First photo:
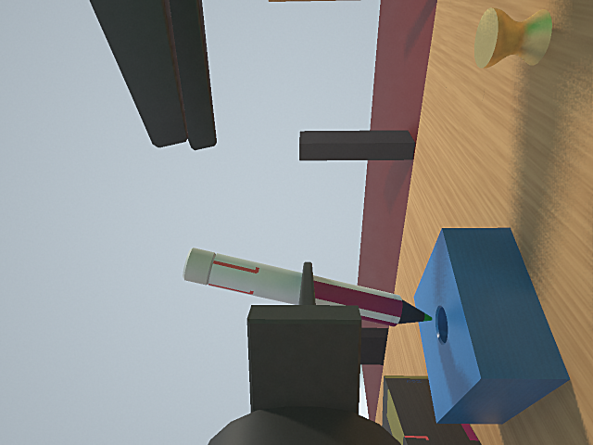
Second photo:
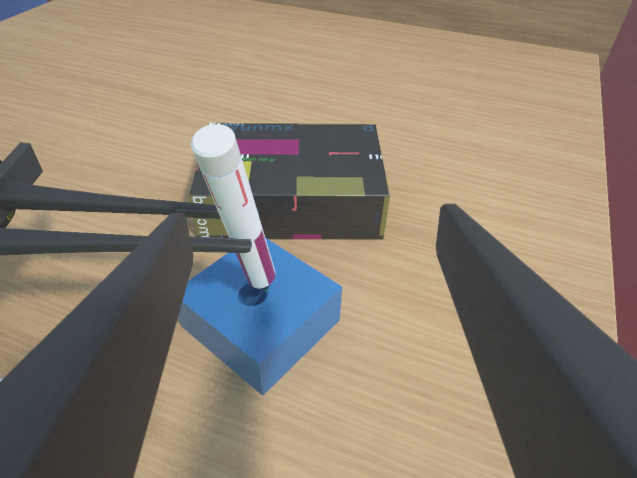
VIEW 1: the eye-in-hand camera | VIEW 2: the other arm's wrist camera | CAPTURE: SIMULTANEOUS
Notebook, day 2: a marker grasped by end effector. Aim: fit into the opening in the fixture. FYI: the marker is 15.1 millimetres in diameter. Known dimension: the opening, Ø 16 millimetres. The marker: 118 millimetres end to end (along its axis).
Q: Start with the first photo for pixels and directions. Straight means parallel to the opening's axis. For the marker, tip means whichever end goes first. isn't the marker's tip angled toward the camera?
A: no
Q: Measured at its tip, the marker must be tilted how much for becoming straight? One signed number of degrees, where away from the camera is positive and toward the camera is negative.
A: -10°
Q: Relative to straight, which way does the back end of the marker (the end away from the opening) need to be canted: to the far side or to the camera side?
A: Far side
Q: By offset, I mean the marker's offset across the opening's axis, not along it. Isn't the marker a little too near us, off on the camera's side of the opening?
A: No
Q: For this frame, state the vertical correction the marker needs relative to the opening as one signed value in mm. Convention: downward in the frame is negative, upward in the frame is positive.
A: -2.7 mm
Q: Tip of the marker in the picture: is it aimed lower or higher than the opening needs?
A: lower
